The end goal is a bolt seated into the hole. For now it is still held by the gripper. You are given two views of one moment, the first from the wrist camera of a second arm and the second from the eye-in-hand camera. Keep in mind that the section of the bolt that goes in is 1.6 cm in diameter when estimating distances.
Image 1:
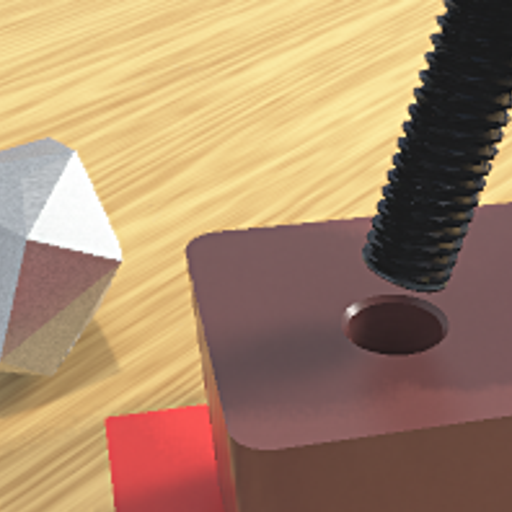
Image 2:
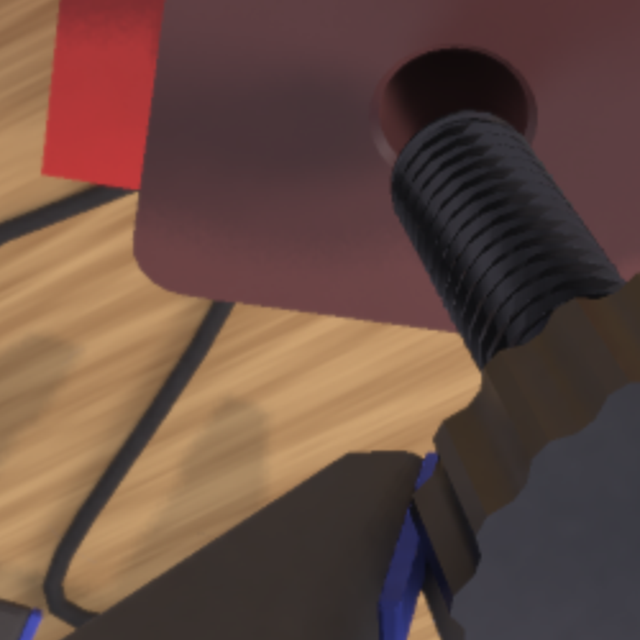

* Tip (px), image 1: [403, 270]
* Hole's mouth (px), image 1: [395, 323]
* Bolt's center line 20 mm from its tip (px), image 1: [445, 153]
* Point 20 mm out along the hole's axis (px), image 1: [397, 216]
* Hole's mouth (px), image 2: [454, 118]
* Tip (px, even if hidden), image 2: [458, 172]
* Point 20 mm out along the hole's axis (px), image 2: [445, 211]
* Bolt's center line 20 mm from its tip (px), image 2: [519, 270]
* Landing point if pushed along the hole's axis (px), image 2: [462, 125]
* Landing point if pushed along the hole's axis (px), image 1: [402, 325]
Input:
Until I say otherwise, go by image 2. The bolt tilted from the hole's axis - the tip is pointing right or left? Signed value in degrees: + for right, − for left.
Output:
-19
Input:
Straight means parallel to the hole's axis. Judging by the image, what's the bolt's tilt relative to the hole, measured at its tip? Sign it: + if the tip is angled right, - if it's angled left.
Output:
-19°
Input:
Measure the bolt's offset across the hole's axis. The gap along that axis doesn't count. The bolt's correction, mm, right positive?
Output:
-1 mm
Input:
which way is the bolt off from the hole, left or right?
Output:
right
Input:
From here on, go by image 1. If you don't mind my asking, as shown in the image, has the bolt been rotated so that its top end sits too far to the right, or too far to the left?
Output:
Its top end sits 17° too far to the right.
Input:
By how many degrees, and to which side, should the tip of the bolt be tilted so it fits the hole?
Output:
17° to the right
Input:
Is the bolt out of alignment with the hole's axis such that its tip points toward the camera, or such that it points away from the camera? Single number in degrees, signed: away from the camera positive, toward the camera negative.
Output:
-9
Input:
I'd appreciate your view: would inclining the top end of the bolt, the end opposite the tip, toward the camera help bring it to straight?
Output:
Yes
